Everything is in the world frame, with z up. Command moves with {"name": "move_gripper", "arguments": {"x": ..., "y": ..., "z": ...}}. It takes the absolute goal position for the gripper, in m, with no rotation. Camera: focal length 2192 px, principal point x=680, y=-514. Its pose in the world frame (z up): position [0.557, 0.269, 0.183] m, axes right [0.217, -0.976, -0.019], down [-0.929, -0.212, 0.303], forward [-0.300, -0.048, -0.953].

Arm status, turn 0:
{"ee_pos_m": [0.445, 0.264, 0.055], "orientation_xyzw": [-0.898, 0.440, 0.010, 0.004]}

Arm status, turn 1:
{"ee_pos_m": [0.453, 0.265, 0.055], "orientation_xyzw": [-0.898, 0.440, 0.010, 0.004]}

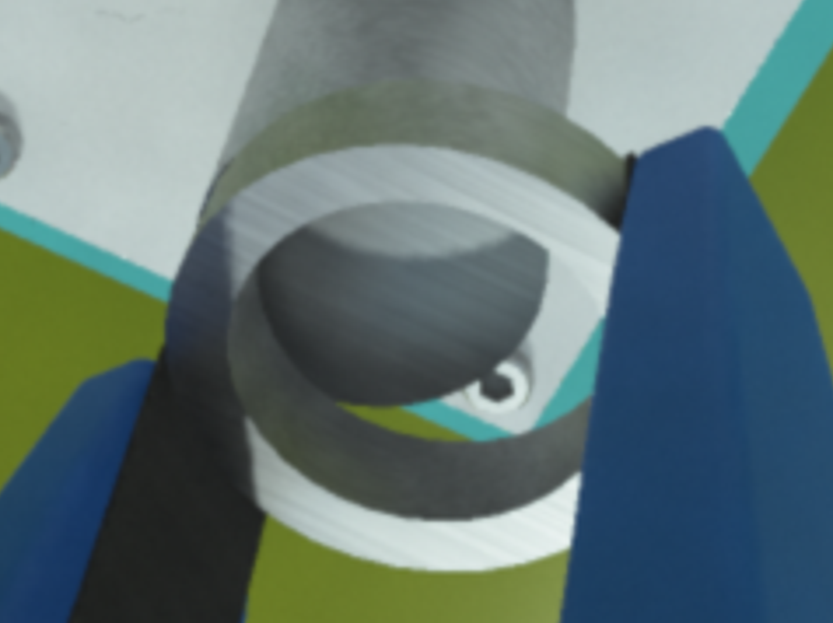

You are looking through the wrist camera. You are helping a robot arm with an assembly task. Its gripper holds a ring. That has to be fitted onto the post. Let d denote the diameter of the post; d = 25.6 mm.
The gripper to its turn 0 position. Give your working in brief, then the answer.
Now at [0.453, 0.265, 0.055]
Move by [-0.008, -0.001, 0.000]
x: 0.453 - 0.008 = 0.445
y: 0.265 - 0.001 = 0.264
z: 0.055 + 0.000 = 0.055
Answer: {"name": "move_gripper", "arguments": {"x": 0.445, "y": 0.264, "z": 0.055}}
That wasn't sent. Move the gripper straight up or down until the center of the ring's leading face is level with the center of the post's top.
{"name": "move_gripper", "arguments": {"x": 0.453, "y": 0.265, "z": 0.053}}
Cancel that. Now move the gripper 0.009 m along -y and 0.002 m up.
{"name": "move_gripper", "arguments": {"x": 0.453, "y": 0.256, "z": 0.057}}
